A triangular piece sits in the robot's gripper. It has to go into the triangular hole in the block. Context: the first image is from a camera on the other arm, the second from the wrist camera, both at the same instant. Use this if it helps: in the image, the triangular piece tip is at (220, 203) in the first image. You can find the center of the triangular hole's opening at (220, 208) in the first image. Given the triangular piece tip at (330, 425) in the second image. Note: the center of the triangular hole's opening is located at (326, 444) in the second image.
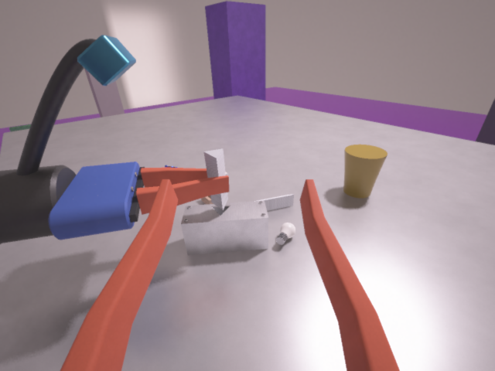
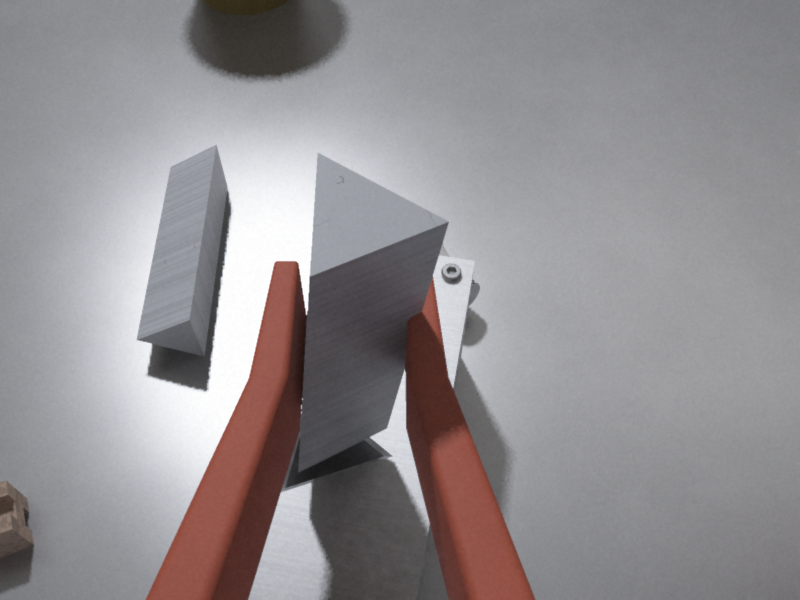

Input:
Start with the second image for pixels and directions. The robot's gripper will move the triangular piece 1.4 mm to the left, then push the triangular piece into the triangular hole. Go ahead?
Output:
Not yet. Tilt the triangular piece's tail end 7° to the left and 3° away from the viewer, pivoting on its bottom. Roll it 11° clockwise, as seen from its tail end. Then make that move, and guide it straight in.
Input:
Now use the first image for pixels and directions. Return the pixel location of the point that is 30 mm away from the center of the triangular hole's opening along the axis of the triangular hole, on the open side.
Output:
(218, 188)
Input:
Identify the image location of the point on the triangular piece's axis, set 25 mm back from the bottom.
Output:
(218, 188)
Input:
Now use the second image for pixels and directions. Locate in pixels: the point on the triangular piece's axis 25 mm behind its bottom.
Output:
(337, 373)
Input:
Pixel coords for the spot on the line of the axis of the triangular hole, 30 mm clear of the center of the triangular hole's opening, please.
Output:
(315, 380)
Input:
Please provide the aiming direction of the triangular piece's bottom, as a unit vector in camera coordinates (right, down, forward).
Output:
[-0.13, 0.53, 0.84]
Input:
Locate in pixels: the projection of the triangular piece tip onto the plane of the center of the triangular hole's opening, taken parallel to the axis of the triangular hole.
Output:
(332, 441)
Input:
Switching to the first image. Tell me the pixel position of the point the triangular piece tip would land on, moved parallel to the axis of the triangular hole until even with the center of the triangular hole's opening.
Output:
(221, 209)
